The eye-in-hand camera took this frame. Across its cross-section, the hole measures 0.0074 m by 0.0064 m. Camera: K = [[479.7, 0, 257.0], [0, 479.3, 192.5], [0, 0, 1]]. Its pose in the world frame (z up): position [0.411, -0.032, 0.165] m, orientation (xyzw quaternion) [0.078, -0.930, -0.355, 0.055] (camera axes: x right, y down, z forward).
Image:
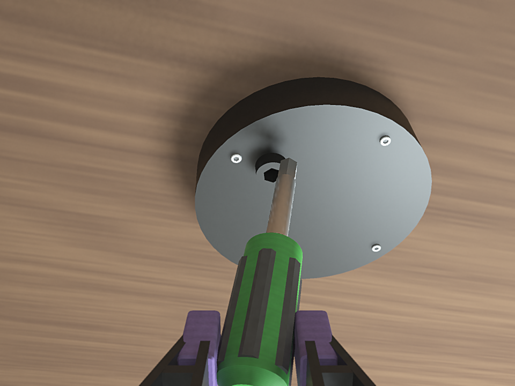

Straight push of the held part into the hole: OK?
Not yet. Swing the held part's tail end 11° right and 2° farther from the camera, pivoting on its leading end. Roll it 7° counterclockwise, as seen from its tail end. Shift the held part 6.6 mm left and 5.9 mm farther from the camera. Then push it straight in.
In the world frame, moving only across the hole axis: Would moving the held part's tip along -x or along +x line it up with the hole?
+x
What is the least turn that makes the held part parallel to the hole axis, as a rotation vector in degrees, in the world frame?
[1, -11, 0]
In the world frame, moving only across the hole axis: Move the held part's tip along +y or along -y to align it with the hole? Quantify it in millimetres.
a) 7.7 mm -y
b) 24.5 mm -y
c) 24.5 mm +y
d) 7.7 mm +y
d
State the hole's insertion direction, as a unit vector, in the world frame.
[0.00, 0.00, -1.00]
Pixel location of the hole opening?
(272, 175)
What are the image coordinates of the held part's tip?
(288, 164)
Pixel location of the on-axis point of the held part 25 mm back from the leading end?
(280, 210)
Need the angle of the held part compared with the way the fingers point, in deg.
24
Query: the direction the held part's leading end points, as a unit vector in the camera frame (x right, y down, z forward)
[0.15, -0.65, 0.74]
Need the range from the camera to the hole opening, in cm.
18.2 cm
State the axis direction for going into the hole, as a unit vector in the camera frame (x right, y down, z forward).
[-0.05, -0.67, 0.74]
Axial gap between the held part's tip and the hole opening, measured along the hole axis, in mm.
2.1 mm
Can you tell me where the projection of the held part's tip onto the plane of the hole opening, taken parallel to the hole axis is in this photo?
(288, 160)
